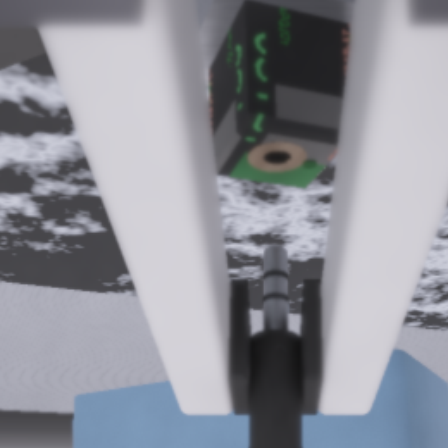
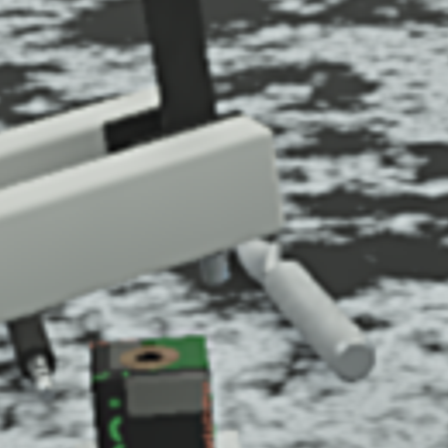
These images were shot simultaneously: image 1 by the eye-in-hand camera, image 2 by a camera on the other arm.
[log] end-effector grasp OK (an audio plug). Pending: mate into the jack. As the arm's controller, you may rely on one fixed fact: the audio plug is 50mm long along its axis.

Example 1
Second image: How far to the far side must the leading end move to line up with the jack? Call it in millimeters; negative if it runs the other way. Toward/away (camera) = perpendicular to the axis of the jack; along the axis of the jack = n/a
-3.4

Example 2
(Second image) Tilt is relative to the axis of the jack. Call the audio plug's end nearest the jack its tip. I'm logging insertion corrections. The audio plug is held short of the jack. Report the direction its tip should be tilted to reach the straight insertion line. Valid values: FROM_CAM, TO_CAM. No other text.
TO_CAM

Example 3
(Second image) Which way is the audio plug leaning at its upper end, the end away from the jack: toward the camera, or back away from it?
Toward the camera

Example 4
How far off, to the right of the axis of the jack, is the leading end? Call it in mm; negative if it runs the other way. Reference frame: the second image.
9.6

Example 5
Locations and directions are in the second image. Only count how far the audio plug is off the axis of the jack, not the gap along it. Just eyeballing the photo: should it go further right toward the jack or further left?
It should go further left.

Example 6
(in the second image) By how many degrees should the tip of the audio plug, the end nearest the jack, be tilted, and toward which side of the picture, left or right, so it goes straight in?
5° to the left

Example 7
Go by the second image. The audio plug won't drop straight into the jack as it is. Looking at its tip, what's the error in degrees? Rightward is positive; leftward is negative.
+5°

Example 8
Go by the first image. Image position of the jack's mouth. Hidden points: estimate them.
[277, 157]

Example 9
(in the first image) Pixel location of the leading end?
[275, 249]

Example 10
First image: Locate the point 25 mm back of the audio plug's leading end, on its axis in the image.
[275, 415]

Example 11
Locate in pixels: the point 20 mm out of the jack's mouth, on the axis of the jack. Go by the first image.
[282, 299]

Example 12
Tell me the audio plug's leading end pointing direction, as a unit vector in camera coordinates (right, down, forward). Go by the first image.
[0.00, -0.94, 0.34]

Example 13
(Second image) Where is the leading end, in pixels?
[216, 280]

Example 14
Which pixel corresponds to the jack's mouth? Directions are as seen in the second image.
[149, 357]

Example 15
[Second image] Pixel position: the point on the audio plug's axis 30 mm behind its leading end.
[180, 60]

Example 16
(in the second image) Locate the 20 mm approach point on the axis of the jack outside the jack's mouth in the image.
[137, 212]

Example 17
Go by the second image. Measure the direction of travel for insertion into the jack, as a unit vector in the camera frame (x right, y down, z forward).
[0.06, 0.88, 0.48]

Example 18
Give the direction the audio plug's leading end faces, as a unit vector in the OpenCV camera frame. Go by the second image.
[0.15, 0.83, 0.54]

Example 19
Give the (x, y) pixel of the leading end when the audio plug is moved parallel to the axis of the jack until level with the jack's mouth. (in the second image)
[220, 343]

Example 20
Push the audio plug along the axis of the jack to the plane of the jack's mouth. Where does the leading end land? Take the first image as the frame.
[273, 192]

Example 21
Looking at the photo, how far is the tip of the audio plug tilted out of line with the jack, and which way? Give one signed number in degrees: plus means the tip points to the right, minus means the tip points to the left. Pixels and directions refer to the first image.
2°

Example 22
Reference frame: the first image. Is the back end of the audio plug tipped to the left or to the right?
left
